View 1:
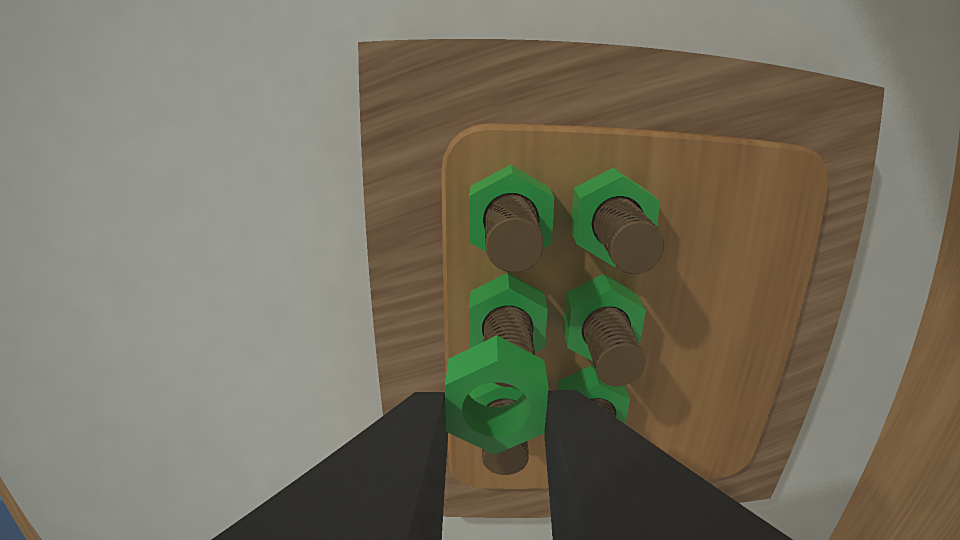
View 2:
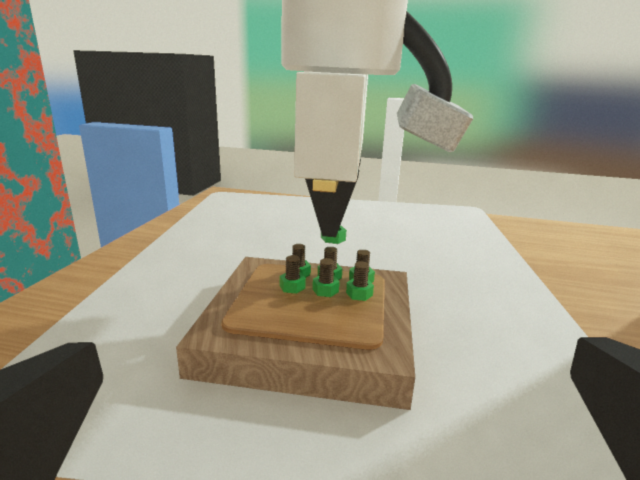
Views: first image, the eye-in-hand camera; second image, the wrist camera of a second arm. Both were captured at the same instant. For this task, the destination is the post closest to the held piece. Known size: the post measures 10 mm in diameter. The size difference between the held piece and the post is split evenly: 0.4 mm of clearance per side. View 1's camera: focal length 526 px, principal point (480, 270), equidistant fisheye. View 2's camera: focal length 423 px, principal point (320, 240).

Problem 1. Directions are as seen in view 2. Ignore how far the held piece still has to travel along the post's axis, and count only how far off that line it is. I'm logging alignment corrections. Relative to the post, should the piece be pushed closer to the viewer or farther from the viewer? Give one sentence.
It should be pushed closer to the viewer.
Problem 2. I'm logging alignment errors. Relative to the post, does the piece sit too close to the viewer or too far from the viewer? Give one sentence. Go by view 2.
It sits too far from the viewer.
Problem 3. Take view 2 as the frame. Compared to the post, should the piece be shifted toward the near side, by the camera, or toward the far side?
Toward the near side, 2.6 mm.
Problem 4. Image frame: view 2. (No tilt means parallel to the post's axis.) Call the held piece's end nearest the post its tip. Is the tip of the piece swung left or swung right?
It's swung left.
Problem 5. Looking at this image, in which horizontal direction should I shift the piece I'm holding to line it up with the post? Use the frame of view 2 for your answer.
To the left.
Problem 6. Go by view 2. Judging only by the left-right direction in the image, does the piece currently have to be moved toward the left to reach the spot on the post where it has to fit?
Yes
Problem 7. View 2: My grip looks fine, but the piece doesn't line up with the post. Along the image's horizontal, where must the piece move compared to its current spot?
To the left of it.
